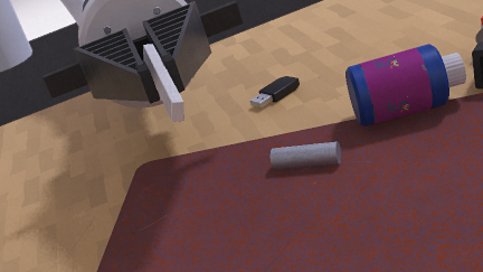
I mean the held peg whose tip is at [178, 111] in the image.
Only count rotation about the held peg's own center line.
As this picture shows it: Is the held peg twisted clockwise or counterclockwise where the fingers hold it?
clockwise
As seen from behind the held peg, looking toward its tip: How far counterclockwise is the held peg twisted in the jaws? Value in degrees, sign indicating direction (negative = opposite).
+16
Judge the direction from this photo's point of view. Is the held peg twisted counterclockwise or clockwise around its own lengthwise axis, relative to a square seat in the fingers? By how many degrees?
16° clockwise
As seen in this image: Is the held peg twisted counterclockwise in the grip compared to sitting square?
no
